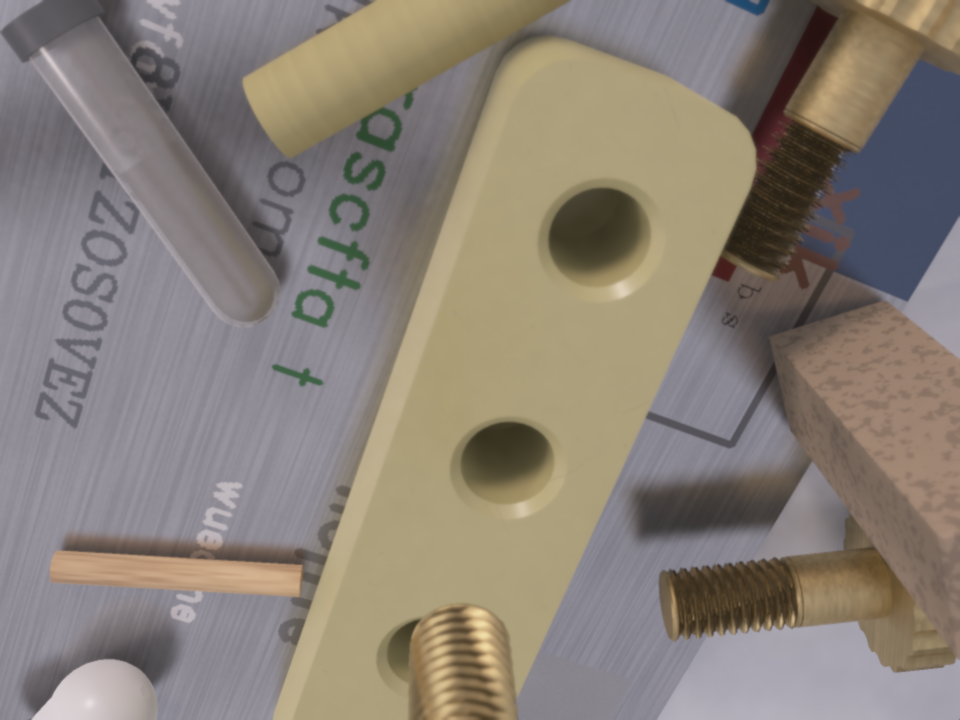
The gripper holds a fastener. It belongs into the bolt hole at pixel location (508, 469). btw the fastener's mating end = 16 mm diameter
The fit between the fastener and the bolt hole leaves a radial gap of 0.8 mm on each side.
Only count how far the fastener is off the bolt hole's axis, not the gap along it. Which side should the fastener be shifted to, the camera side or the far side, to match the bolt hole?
The camera side, 11.5 mm.
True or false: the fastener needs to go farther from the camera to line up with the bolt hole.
False
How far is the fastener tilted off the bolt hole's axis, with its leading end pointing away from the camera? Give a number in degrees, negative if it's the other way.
0
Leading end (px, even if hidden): x=459, y=641
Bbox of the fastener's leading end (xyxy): [414, 604, 505, 678]
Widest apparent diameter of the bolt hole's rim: 95 px
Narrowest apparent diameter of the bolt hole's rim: 83 px
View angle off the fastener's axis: 39°
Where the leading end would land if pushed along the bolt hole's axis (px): x=454, y=528
